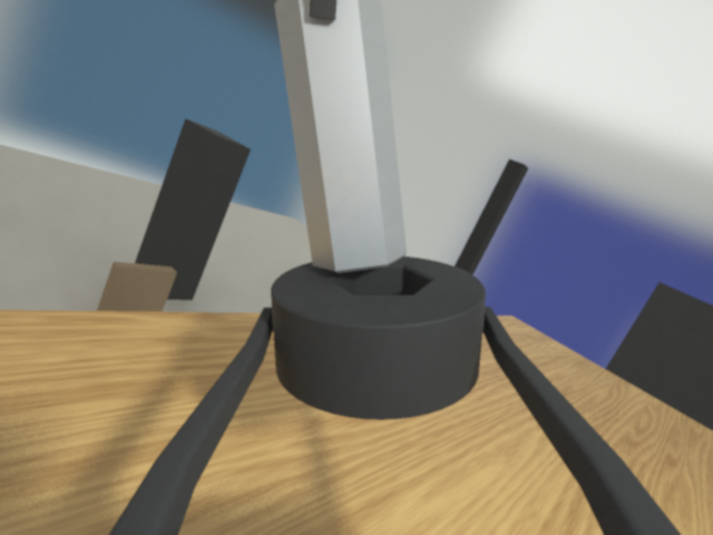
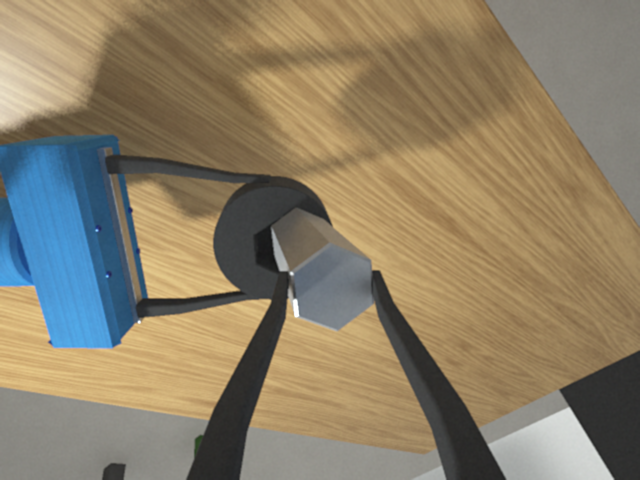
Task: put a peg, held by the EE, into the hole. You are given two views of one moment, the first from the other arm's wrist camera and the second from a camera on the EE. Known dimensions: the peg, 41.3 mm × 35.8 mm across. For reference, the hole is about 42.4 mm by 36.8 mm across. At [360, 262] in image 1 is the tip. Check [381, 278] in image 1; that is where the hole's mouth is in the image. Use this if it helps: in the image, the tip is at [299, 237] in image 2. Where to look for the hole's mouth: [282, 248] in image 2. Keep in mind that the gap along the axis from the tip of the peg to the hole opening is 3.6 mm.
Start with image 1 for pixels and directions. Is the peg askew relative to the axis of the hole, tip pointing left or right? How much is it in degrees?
Right, 7 degrees
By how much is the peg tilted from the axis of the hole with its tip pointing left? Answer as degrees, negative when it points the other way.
-7
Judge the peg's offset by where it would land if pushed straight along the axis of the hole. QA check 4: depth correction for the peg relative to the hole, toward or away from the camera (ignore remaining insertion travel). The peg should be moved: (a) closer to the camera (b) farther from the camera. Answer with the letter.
a
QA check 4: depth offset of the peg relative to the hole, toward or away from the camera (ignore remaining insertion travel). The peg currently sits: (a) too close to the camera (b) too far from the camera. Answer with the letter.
b
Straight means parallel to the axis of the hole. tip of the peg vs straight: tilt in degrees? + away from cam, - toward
-5°
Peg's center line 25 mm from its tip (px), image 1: [352, 204]
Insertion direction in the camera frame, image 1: [0.01, 0.96, 0.29]
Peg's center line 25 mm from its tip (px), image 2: [304, 245]
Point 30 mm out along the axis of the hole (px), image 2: [282, 265]
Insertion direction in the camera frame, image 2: [-0.10, -0.34, 0.94]
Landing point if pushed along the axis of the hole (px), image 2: [298, 235]
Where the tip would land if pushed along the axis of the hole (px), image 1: [360, 270]
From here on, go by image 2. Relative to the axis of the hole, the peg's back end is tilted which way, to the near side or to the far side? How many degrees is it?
Near side, 7 degrees
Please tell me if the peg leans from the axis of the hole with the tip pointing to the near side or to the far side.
Far side
